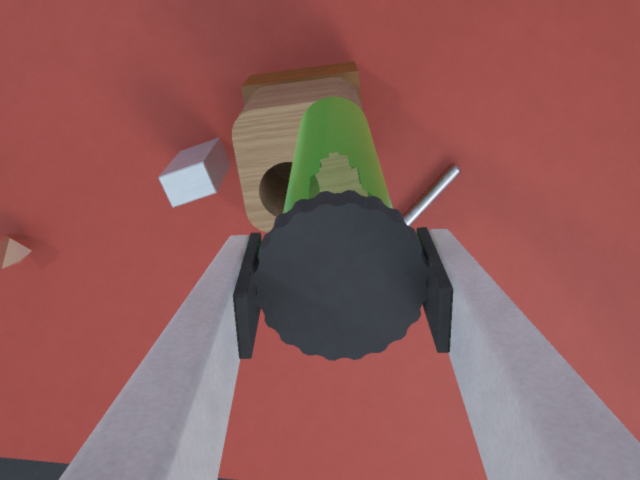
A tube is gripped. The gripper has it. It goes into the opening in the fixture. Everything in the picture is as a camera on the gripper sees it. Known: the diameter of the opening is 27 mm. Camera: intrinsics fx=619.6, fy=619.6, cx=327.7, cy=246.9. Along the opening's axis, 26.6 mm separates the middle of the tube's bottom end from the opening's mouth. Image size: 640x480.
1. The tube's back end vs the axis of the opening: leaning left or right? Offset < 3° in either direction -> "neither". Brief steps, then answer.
Leading end at (333, 131)
50 mm back along its center line: (335, 166)
If it were straight, that would be at (336, 166)
The difference has a component of 0.7 px left
At about 3.24 px/mm, that's 0.7 / 3.24 = 0.2 mm
Its back end leans asin(0.2 / 50) = 0° that way
=> neither
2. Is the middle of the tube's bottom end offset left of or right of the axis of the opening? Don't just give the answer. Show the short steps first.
Leading end at (333, 131), opening at (289, 191)
Gap along the axis ≈ 26.6 mm
Pushed straight in, it lands at (332, 117)
Its miss has a component of 44.3 px right
Scale that way ≈ 2.31 px/mm
Offset = 44.3 / 2.31 = 19.2 mm
=> right
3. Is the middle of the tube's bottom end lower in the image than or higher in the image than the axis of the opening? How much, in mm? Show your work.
Leading end at (333, 131), opening at (289, 191)
Gap along the axis ≈ 26.6 mm
Pushed straight in, it lands at (332, 117)
Its miss has a component of 74.1 px up in the image
Scale that way ≈ 2.26 px/mm
Offset = 74.1 / 2.26 = 32.8 mm
=> higher, 32.8 mm
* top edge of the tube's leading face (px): (333, 99)
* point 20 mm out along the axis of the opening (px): (286, 206)
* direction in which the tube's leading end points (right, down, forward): [0.00, -0.39, 0.92]
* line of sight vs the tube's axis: 13°
